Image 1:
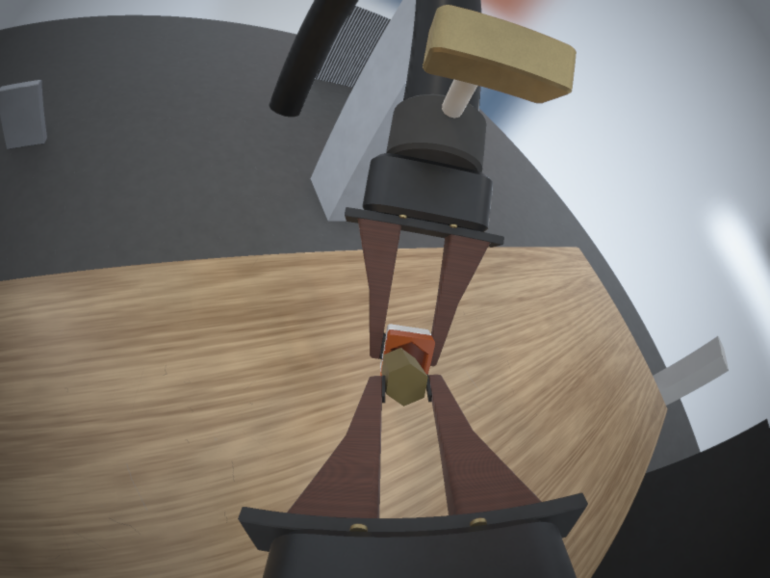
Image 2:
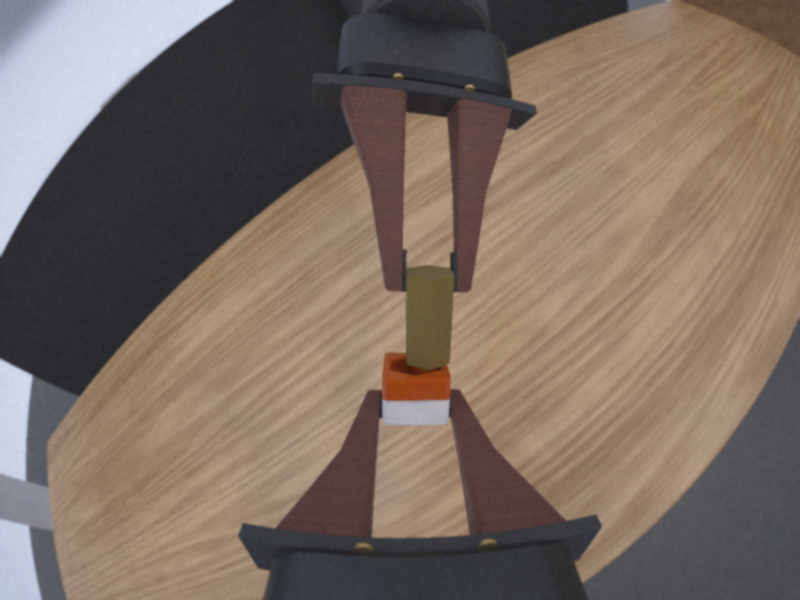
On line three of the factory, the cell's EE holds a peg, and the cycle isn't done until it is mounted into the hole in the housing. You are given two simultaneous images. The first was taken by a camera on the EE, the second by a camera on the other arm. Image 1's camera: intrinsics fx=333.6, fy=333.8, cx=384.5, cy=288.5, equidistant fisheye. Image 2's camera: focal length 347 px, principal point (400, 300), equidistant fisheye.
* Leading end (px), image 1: (398, 365)
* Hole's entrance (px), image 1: (407, 362)
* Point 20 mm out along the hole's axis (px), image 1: (410, 375)
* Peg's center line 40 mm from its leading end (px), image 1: (406, 384)
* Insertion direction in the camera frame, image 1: [-0.03, -0.18, 0.98]
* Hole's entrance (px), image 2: (415, 364)
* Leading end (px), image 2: (427, 357)
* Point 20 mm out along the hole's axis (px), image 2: (415, 322)
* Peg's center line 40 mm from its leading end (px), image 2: (429, 275)
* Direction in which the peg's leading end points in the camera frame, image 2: [0.01, 0.94, 0.34]
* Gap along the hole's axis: 2.5 mm
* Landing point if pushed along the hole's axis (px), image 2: (427, 362)
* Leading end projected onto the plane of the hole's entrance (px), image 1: (397, 363)

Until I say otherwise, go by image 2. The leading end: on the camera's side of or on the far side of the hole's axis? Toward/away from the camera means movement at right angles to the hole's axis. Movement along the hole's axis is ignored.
Far side

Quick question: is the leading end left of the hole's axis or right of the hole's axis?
Right

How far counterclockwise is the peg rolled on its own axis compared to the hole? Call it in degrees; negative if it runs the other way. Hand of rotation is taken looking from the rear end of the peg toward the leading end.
1

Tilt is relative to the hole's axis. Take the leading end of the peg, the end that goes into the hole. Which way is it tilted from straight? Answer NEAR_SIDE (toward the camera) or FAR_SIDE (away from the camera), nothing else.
FAR_SIDE
